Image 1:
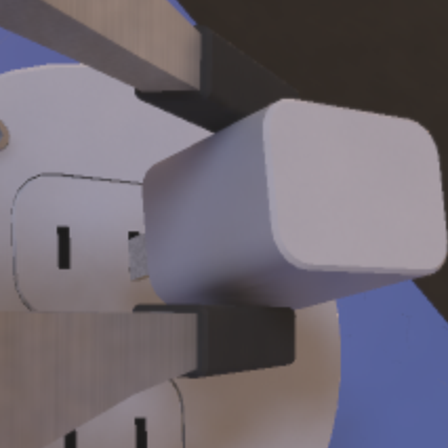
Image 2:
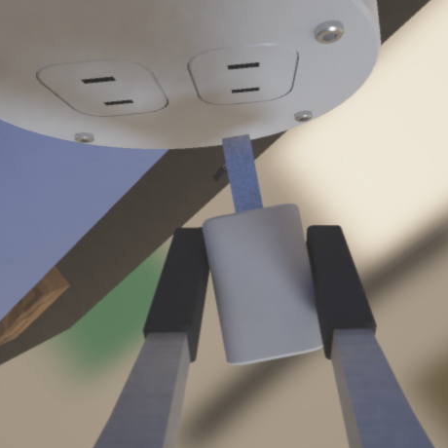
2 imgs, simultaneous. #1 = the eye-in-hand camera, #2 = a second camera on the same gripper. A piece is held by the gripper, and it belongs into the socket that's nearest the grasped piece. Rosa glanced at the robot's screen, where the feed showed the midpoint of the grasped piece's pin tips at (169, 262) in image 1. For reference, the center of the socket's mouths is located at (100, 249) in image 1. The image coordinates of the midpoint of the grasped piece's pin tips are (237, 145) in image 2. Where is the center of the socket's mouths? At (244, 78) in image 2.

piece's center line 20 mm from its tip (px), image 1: (239, 236)
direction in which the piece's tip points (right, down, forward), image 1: [-0.69, 0.14, 0.71]
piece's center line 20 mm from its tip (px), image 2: (252, 226)
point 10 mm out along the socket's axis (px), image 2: (248, 121)
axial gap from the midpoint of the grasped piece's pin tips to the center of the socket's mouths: 14.2 mm
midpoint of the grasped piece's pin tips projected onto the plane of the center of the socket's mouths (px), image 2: (231, 87)
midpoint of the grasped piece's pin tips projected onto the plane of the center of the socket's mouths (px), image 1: (122, 271)
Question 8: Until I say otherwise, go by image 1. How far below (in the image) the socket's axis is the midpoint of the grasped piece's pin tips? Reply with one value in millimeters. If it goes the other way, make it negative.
4.2
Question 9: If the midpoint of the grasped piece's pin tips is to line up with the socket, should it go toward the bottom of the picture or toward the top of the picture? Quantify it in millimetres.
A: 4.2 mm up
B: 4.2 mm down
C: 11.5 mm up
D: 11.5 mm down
A
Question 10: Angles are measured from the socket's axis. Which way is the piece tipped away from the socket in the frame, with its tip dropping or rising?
dropping
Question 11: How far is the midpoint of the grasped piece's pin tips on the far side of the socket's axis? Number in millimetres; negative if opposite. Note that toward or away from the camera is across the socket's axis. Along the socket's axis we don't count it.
3.1
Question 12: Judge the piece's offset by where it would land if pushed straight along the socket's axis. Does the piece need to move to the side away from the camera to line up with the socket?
No
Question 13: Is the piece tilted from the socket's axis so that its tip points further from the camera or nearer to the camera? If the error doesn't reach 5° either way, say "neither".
neither
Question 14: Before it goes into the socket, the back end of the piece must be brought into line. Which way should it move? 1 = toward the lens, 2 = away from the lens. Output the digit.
2
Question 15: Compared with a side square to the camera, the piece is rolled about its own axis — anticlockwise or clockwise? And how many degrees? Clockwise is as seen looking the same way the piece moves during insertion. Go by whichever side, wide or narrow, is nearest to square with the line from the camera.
20° clockwise
